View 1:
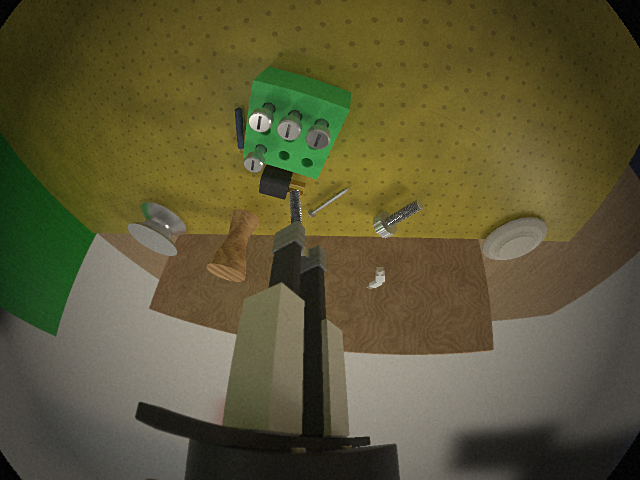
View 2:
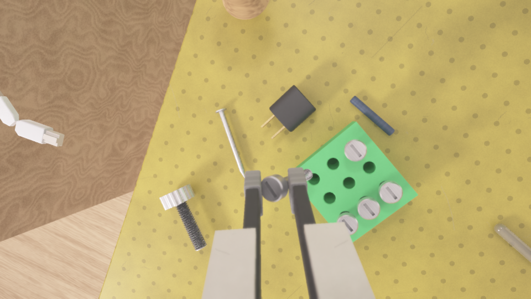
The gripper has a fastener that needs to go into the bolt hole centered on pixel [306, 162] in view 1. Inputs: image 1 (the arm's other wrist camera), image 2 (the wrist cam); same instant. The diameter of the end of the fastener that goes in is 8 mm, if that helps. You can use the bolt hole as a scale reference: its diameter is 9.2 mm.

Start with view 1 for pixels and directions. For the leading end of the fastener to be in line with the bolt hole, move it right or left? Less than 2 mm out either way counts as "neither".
Right

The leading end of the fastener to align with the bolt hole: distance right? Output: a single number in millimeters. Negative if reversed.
2.8

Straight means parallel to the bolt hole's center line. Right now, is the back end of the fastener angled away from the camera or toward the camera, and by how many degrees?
Away from the camera, 14 degrees

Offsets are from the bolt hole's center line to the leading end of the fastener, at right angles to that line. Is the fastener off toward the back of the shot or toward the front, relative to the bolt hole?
Toward the back

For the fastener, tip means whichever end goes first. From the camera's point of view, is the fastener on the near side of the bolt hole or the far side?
The far side.

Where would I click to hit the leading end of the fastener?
[294, 192]

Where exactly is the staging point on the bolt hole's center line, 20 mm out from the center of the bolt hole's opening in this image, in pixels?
[301, 180]

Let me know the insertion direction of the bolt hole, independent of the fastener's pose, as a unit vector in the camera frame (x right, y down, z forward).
[0.15, -0.84, 0.52]

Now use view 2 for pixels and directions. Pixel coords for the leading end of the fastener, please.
[307, 174]

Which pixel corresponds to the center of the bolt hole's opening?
[313, 179]

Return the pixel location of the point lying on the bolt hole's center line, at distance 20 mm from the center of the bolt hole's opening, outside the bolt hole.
[313, 184]

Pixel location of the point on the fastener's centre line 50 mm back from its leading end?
[271, 189]

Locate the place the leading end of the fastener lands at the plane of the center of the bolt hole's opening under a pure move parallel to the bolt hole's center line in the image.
[309, 168]

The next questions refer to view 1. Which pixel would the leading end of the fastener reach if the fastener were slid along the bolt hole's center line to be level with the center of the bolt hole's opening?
[301, 169]

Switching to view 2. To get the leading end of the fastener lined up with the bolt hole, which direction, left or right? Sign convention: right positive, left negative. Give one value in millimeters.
3.8

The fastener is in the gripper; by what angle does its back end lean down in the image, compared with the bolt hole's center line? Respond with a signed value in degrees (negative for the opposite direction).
2
